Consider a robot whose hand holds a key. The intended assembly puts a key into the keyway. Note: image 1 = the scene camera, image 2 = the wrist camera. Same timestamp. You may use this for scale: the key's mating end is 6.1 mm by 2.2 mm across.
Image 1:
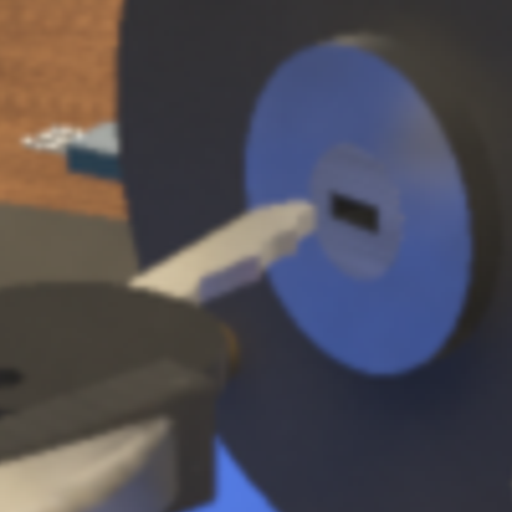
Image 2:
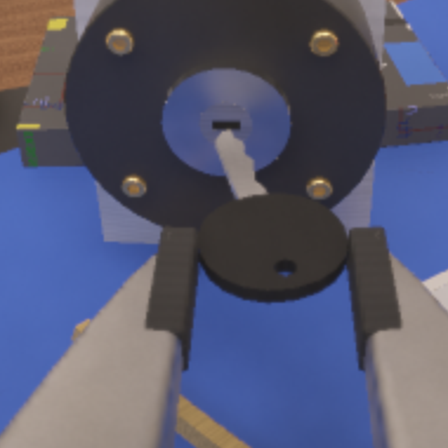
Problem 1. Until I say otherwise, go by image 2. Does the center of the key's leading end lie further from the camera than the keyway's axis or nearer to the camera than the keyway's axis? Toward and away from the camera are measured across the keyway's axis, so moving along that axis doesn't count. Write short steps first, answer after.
Image 2: tip at (226, 134), keyway at (226, 125)
Image 1: tip at (305, 215), keyway at (354, 212)
Let g be the gap along the axis, d the offset away from image 2's camera, and s the offset to the right in image 2
s ≈ 0.4 mm
In image 2 it looks 2.2 mm out along the axis: 0.54 g + 0.84 d = 2.2
In image 1 it looks 4.2 mm out along the axis: 0.76 g + 0.34 d - 0.55 s = 4.2
Solving: g = 6.5 mm, d = -1.6 mm
Final answer: nearer
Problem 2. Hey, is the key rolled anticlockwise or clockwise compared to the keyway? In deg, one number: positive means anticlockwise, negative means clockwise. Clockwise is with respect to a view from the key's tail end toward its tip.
0
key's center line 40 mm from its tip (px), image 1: (44, 371)
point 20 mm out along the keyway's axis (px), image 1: (187, 269)
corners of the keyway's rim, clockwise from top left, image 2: (211, 120), (240, 120), (240, 129), (212, 129)
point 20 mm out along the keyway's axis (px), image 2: (221, 175)
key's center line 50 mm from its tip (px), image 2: (292, 288)
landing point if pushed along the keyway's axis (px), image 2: (228, 119)
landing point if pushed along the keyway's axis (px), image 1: (358, 197)
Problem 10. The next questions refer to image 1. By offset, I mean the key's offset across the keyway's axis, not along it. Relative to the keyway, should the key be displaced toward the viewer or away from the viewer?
Away from the viewer
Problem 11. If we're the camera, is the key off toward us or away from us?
toward us
